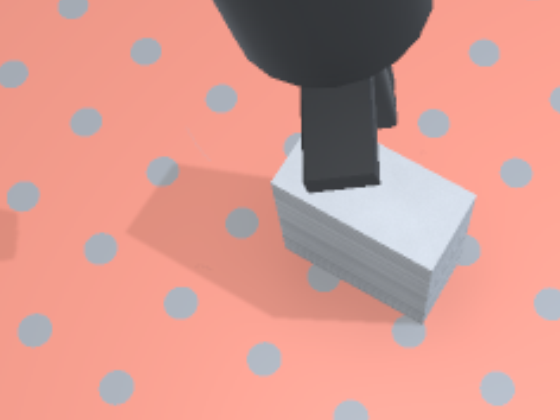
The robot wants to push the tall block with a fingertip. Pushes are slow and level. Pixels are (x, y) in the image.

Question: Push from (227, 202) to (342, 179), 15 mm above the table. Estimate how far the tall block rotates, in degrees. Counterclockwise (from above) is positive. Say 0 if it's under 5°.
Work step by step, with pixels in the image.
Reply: In the image, it goes mostly right.
The center of mass is at (373, 223). Projected to the push's height, it's at (373, 242).
The push's line passes above the center of mass.
Pushing right, above the center of mass, turns it clockwise.
Answer: -19
